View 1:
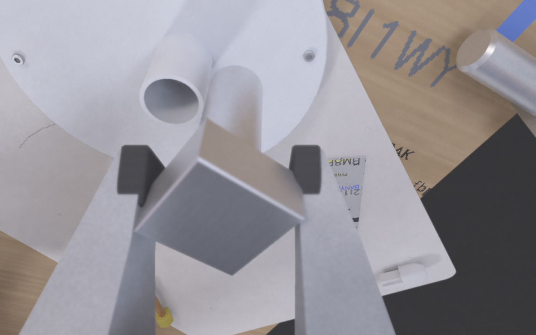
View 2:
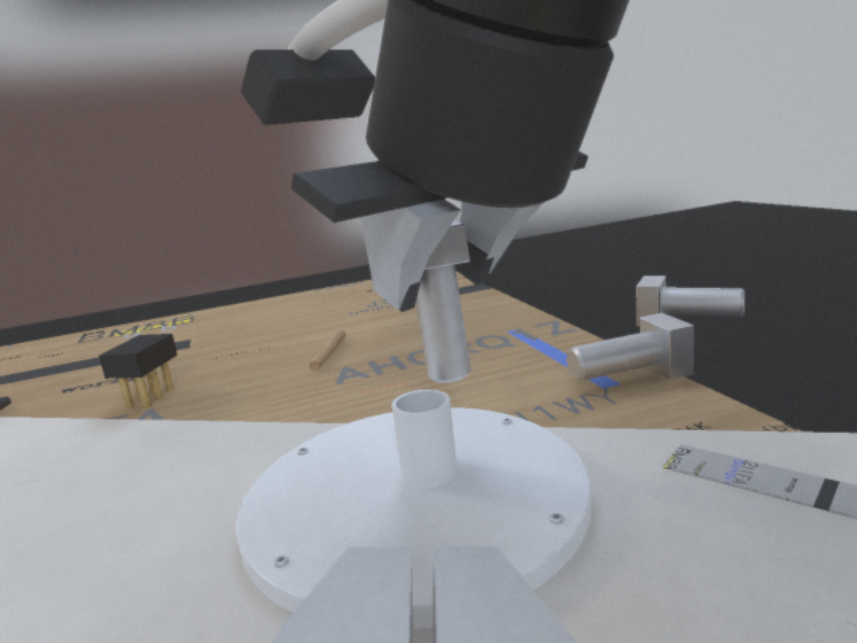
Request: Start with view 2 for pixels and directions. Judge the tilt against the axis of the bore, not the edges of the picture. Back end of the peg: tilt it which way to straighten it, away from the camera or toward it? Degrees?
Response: Toward the camera, 3°
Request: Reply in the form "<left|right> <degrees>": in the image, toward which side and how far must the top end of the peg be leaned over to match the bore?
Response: right 3
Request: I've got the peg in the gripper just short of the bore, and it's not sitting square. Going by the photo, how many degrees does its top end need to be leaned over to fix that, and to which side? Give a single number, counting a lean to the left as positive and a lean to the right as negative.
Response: -3°
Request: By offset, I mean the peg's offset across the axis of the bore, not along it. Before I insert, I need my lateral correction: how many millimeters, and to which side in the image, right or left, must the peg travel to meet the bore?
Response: 13.1 mm, left
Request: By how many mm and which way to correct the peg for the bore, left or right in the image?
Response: 13.1 mm left
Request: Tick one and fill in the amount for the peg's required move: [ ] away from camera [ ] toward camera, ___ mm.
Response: Toward camera, 20.7 mm
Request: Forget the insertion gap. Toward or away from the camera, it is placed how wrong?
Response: Too far away from the camera
